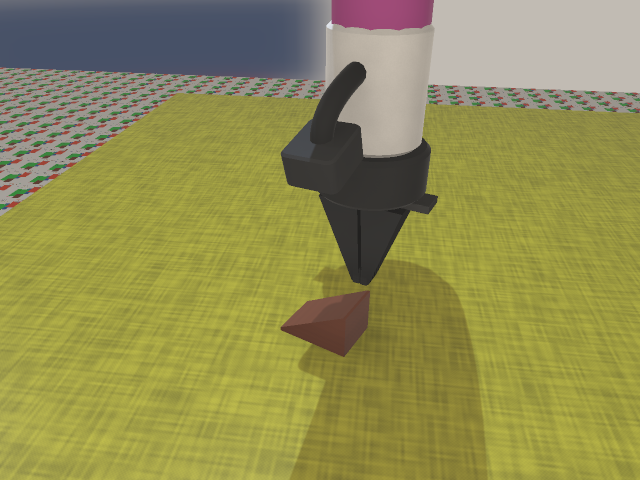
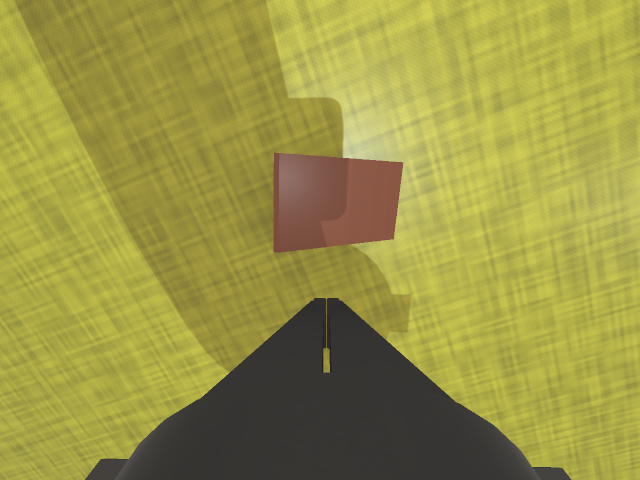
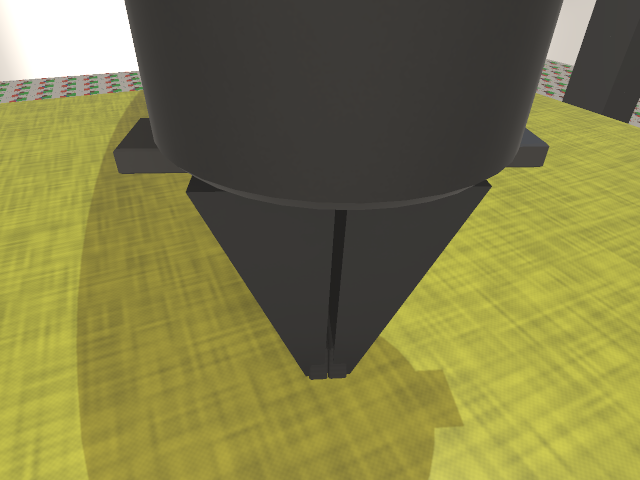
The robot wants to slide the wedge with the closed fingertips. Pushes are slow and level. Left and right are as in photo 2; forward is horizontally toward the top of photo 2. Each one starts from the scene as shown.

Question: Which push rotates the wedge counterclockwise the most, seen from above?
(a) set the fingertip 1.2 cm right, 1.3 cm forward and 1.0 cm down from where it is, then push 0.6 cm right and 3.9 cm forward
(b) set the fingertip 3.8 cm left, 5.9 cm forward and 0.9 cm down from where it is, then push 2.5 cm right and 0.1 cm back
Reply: (a)

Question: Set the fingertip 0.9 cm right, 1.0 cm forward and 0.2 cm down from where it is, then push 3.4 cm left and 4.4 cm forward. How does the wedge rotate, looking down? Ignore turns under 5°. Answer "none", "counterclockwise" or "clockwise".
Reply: clockwise

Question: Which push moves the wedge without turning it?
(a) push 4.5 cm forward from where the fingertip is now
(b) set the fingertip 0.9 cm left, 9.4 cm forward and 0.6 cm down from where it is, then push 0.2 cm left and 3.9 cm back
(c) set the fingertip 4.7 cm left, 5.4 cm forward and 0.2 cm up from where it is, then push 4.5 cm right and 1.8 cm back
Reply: (a)

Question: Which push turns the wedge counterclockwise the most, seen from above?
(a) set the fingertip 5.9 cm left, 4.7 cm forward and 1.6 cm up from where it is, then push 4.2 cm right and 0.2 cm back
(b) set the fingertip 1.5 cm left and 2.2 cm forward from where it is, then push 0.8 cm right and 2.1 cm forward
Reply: (a)
